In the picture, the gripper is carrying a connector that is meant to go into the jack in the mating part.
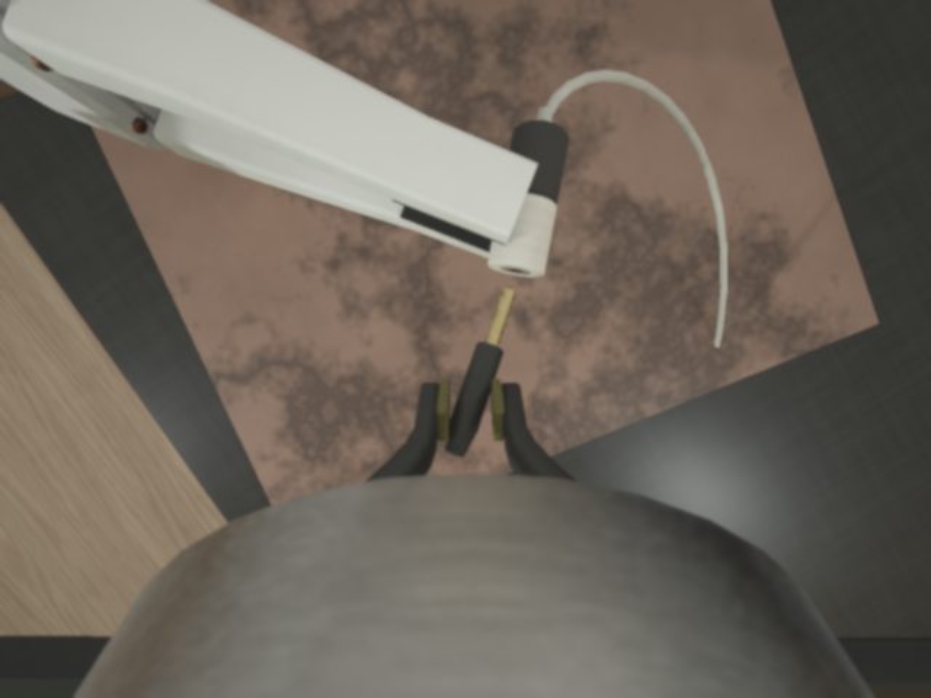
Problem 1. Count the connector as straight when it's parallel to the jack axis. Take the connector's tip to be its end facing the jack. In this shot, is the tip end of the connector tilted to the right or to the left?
It's tilted to the right.
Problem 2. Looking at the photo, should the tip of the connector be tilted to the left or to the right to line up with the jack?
To the left.
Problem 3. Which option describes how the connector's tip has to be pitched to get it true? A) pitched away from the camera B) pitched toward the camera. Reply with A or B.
B
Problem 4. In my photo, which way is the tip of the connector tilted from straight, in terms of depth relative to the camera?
Away from the camera
